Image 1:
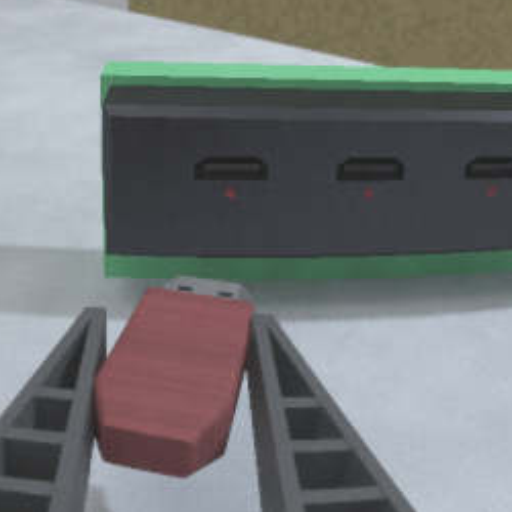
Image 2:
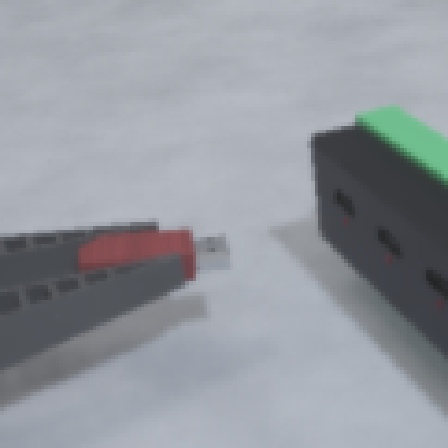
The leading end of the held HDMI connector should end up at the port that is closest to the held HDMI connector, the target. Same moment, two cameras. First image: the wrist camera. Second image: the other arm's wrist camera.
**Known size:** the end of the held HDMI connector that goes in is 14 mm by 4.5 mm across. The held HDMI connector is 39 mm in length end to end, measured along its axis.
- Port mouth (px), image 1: (231, 168)
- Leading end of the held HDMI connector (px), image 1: (209, 291)
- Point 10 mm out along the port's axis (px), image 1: (235, 189)
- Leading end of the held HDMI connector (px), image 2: (227, 250)
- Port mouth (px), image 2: (345, 203)
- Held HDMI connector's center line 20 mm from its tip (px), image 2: (152, 257)
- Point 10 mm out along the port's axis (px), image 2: (311, 211)
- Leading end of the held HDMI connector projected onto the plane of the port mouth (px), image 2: (340, 220)
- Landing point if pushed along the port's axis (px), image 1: (202, 202)
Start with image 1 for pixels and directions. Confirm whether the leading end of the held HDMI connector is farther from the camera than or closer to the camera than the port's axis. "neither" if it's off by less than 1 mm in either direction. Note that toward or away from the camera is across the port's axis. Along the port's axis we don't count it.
Farther
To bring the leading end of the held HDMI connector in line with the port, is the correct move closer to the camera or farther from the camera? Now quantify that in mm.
6 mm closer
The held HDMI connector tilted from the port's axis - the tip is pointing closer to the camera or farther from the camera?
Farther
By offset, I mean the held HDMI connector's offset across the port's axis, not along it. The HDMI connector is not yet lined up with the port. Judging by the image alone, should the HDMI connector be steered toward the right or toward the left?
Toward the right
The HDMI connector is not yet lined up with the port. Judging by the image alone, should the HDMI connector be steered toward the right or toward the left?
Toward the right
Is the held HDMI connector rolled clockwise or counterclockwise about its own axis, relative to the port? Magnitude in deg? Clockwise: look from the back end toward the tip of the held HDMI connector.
1.4 deg clockwise
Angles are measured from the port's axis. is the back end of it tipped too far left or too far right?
left
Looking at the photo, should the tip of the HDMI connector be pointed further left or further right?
It should be pointed further left.
